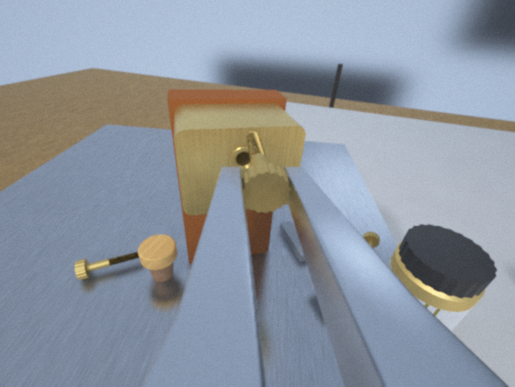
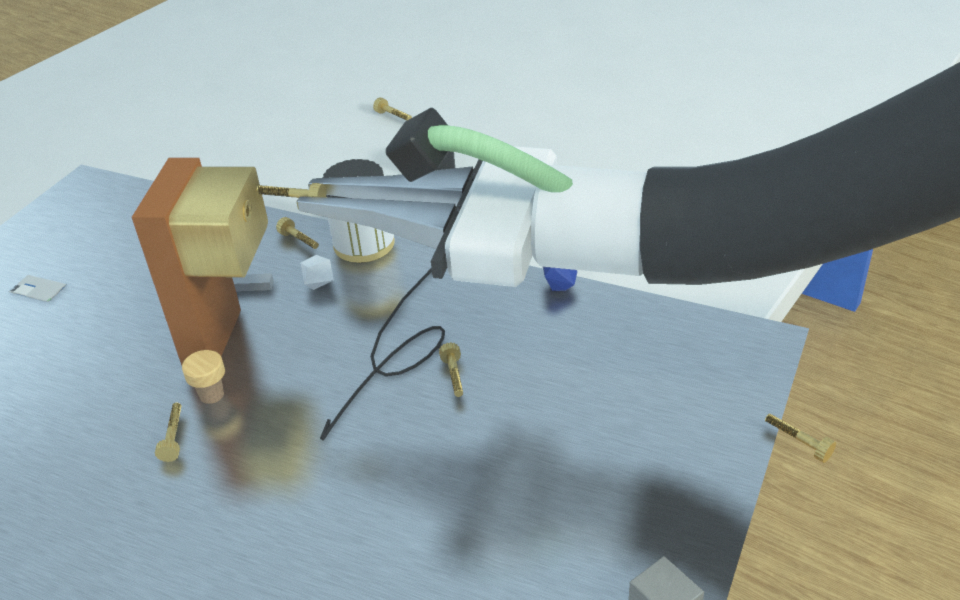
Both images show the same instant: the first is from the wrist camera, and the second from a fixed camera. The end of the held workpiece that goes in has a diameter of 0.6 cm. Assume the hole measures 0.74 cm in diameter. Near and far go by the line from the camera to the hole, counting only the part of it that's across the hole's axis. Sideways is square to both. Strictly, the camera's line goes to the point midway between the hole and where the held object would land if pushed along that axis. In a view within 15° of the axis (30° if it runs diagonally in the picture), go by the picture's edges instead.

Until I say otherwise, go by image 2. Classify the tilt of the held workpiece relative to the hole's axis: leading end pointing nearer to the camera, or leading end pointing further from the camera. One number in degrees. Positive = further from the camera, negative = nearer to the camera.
7

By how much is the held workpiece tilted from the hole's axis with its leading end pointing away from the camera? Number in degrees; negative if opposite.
7

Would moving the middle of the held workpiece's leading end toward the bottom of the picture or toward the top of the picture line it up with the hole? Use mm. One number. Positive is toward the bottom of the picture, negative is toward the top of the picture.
13.5
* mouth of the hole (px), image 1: (244, 160)
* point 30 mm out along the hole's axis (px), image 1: (260, 195)
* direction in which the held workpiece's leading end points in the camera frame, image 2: [-0.97, -0.11, 0.24]
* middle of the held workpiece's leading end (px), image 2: (258, 189)
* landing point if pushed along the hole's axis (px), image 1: (248, 129)
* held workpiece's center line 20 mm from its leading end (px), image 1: (258, 158)
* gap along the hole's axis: 9.2 mm

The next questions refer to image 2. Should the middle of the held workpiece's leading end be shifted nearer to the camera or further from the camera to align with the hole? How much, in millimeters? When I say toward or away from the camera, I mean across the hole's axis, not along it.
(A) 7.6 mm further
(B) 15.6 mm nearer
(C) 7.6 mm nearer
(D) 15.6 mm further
A

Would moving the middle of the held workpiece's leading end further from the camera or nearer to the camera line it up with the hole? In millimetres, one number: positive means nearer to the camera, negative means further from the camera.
-7.6
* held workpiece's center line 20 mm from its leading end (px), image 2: (288, 192)
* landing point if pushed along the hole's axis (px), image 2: (244, 189)
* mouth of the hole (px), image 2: (248, 211)
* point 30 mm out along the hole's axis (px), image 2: (294, 211)
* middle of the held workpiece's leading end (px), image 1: (253, 137)

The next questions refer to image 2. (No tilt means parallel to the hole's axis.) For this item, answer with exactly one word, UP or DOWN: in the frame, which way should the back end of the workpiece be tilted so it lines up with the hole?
UP

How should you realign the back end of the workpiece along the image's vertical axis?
Tilt it up

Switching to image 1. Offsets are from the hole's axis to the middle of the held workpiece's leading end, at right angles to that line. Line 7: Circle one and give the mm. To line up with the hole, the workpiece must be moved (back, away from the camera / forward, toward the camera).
Back, away from the camera, 13.0 mm

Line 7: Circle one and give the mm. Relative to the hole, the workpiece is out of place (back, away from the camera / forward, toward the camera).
Forward, toward the camera, 13.0 mm
